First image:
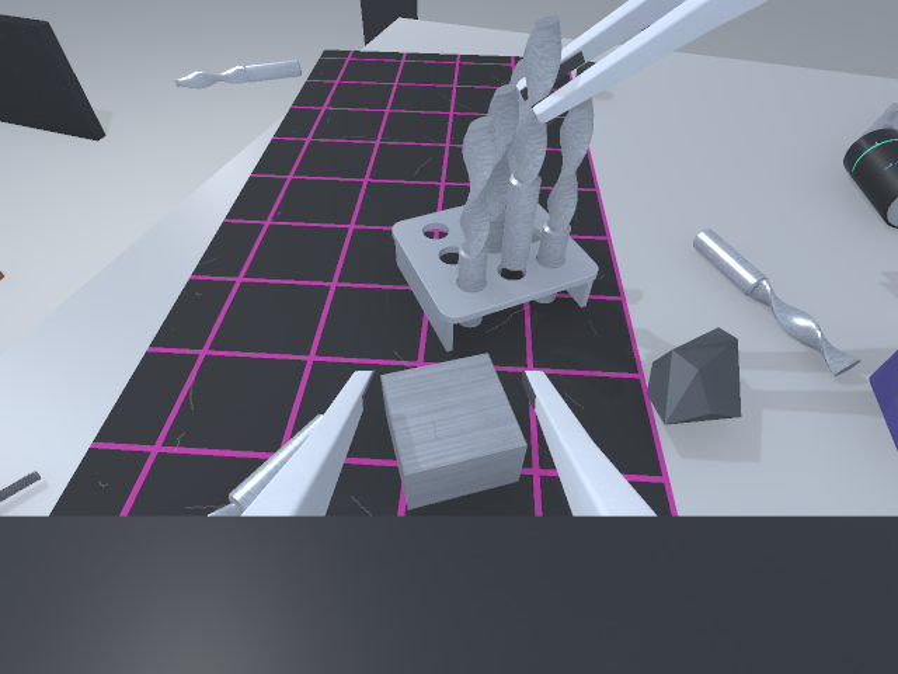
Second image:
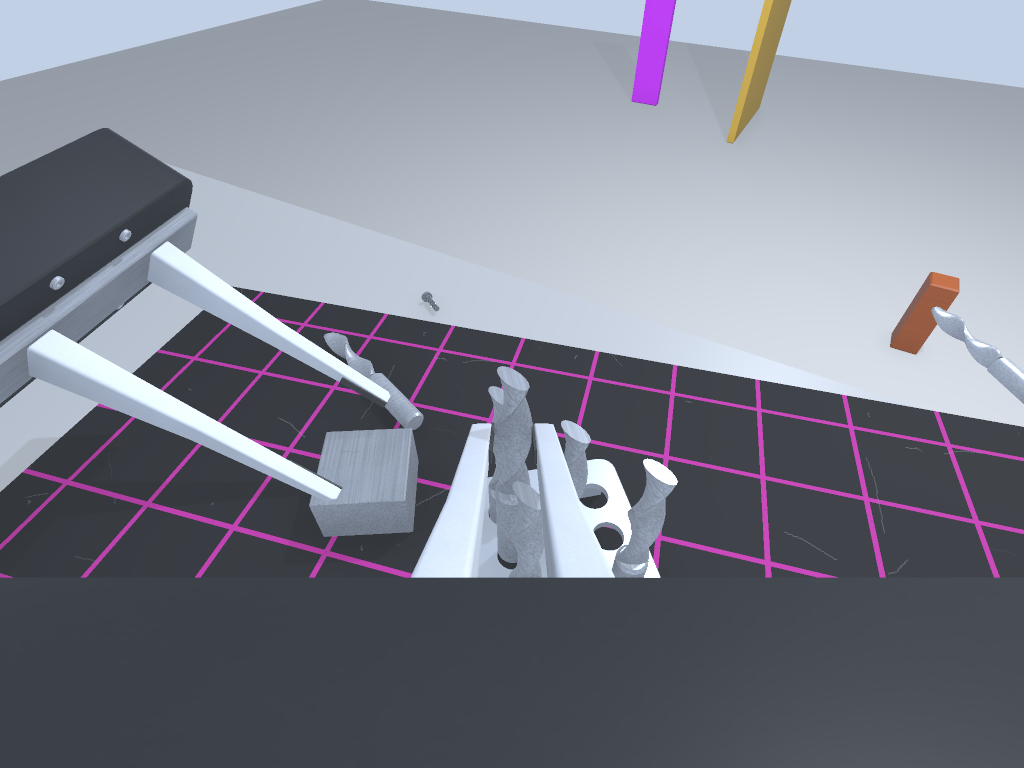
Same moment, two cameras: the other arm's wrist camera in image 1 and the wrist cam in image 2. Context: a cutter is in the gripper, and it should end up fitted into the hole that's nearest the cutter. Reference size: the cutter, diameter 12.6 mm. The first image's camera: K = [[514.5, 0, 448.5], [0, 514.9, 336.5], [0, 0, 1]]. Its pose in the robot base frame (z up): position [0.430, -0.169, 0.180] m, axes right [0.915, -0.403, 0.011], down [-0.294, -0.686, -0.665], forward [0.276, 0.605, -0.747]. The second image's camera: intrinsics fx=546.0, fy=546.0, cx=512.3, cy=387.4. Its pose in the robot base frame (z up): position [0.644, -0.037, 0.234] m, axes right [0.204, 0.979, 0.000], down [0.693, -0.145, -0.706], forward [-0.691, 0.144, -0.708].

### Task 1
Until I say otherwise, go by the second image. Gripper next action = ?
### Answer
It's lined up and straight, so slide it straight in.
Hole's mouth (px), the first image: (511, 270)
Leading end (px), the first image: (513, 263)
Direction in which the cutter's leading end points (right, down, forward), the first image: [-0.01, 0.67, 0.75]
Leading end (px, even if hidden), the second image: (512, 550)
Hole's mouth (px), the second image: (513, 554)
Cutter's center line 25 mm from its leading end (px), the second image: (512, 518)
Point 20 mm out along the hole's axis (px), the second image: (513, 529)
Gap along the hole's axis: 4 mm
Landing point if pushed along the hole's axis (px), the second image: (512, 555)
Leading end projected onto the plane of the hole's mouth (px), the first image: (512, 270)
